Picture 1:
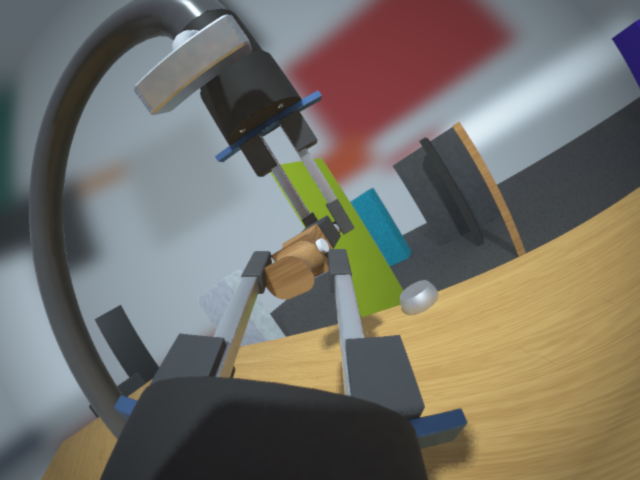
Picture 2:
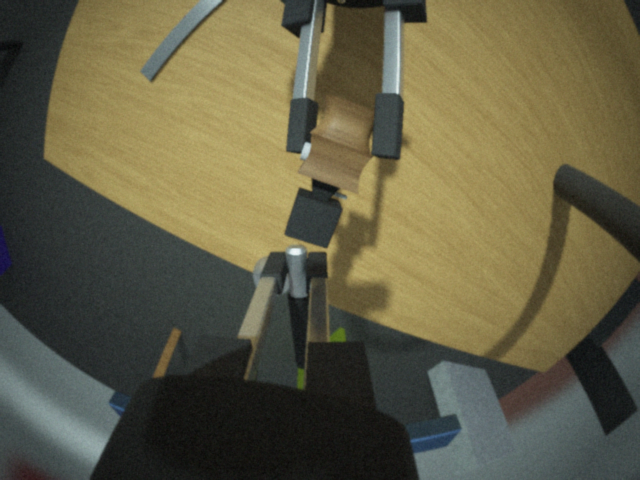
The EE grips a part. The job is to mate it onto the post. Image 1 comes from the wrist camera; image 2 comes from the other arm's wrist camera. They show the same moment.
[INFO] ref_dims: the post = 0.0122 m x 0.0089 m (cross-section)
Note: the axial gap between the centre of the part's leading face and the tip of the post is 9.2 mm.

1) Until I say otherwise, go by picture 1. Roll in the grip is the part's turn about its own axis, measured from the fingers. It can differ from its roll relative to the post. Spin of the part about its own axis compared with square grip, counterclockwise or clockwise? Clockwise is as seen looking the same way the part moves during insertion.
counterclockwise
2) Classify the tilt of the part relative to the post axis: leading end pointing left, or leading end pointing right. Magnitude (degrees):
12.2° right
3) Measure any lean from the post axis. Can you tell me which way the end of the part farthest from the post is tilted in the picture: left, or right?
Left
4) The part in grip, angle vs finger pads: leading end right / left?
right
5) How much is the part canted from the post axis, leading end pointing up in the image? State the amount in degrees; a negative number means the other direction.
17.8
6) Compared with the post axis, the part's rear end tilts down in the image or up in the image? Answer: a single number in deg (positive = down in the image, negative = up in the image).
17.8
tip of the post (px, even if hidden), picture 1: x=332, y=231
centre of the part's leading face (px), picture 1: x=322, y=232
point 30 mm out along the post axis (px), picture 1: x=330, y=233
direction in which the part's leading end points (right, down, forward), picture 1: [0.28, -0.38, 0.88]
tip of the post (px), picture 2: x=296, y=246
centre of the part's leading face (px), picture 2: x=306, y=235
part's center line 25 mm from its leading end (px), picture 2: x=322, y=190
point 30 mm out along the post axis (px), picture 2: x=293, y=195
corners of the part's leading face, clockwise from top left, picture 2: x=287, y=222, x=325, y=234, x=327, y=249, x=283, y=235
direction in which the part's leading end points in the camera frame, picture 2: [-0.34, 0.87, 0.36]
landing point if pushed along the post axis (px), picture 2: x=306, y=249
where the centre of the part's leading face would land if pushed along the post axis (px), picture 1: x=323, y=231
